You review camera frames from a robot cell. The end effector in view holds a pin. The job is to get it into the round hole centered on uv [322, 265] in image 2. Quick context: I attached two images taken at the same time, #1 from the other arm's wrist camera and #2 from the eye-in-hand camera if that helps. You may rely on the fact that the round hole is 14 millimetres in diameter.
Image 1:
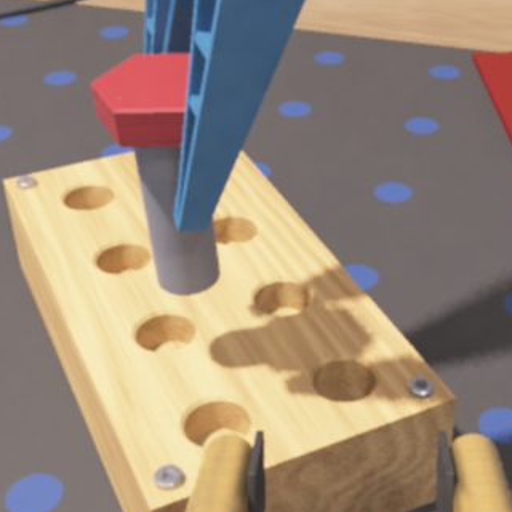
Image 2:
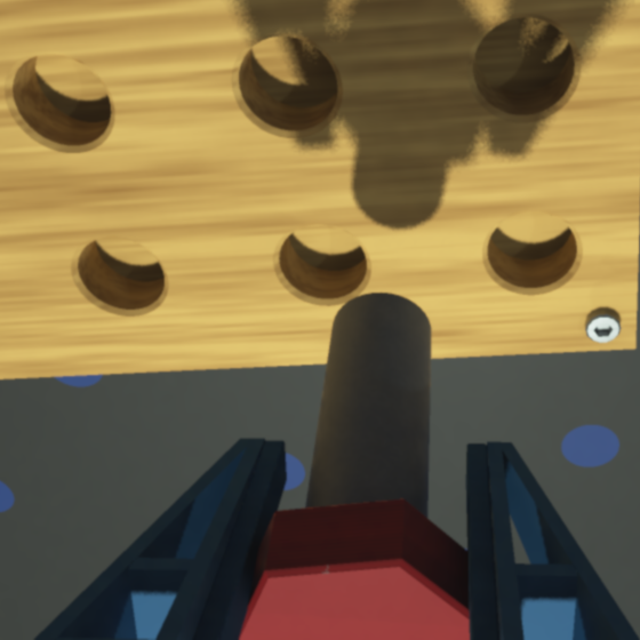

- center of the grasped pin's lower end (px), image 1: [188, 275]
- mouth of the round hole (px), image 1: [165, 330]
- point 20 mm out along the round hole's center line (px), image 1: [157, 260]
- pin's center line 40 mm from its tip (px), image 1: [163, 110]
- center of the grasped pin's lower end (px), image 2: [382, 331]
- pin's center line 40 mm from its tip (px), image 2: [361, 581]
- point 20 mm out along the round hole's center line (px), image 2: [301, 342]
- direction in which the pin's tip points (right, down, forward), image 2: [0.00, -0.62, 0.78]
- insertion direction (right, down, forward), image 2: [0.04, -0.58, 0.82]
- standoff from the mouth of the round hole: 22.8 mm
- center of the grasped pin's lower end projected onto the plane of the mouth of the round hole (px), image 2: [395, 244]
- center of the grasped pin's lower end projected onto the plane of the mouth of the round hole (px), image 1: [196, 357]
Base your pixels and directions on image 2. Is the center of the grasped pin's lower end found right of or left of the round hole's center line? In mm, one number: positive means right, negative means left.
10.5
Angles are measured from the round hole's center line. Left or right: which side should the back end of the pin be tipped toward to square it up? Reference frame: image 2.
Left
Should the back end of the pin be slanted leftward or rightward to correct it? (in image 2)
It should be slanted leftward.
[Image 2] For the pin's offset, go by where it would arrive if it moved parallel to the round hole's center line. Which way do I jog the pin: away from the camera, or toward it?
away
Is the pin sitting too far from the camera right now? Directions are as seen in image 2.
No
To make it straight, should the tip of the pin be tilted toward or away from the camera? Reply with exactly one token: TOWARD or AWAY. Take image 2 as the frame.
AWAY
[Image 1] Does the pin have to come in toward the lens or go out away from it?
out
